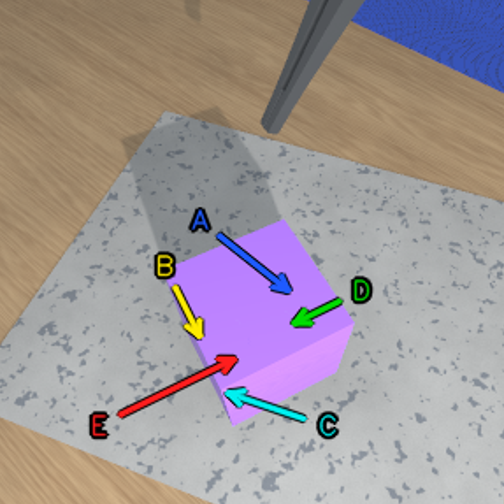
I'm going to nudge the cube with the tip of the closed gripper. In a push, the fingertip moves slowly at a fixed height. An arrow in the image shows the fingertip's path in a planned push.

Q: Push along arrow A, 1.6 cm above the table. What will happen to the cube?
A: It slides, and turns clockwise by about 20° (seen from above).
